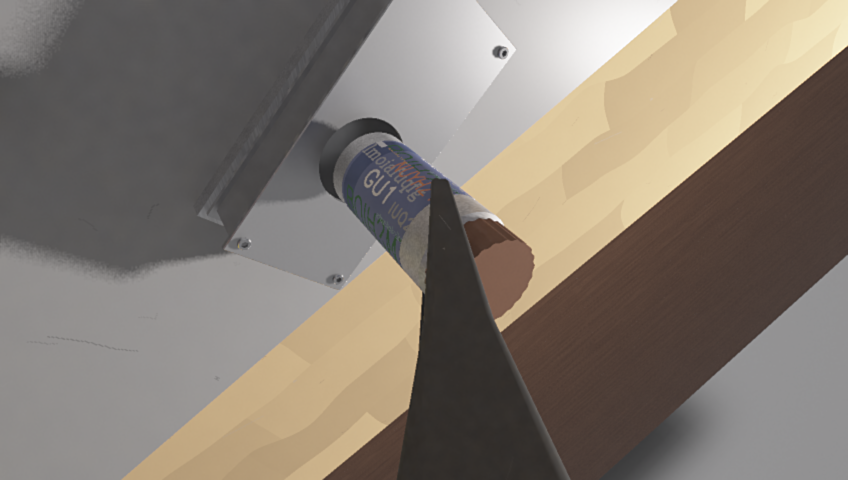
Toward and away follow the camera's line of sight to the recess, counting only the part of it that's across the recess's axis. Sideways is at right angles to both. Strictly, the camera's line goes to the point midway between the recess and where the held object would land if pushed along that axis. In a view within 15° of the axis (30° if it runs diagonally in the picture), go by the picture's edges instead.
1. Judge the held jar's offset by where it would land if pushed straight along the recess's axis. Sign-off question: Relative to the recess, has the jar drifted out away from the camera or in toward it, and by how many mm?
In toward the camera, 1 mm
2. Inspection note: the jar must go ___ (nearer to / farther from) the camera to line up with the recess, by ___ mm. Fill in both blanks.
Farther from, 1 mm
